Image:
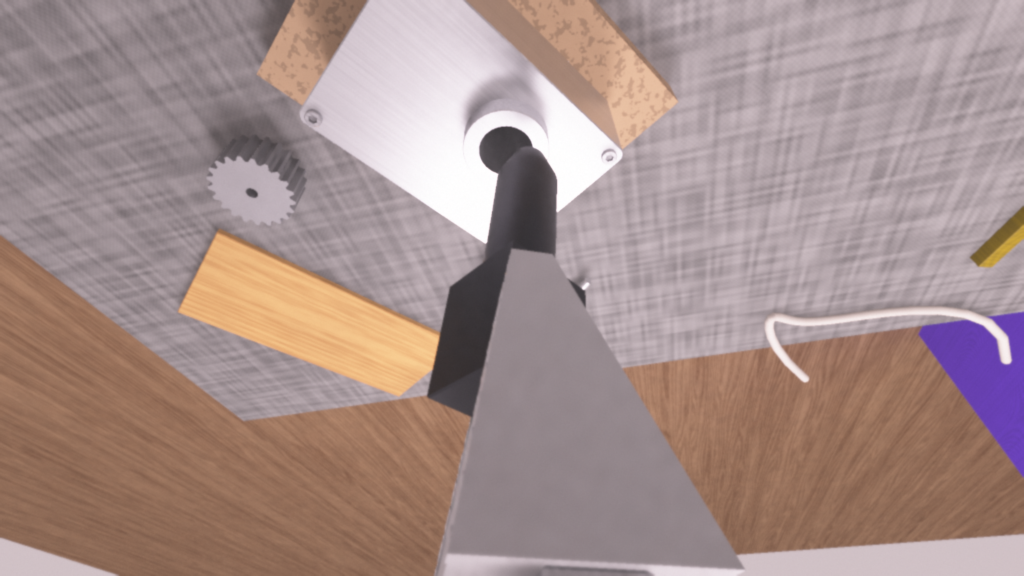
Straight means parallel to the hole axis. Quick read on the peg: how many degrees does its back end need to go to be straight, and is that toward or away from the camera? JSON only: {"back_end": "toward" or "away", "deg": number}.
{"back_end": "toward", "deg": 4}
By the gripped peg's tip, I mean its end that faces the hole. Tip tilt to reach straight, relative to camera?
4° away from the camera.
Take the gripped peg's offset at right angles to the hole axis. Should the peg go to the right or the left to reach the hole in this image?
The left
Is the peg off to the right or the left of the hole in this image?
The right
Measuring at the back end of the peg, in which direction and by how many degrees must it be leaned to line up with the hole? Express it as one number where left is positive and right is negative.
-5°
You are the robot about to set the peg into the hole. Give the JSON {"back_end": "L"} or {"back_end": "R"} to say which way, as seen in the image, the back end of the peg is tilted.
{"back_end": "L"}
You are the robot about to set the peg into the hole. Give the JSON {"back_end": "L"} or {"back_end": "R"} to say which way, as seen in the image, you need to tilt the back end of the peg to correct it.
{"back_end": "R"}
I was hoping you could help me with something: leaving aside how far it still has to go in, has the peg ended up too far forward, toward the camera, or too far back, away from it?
forward
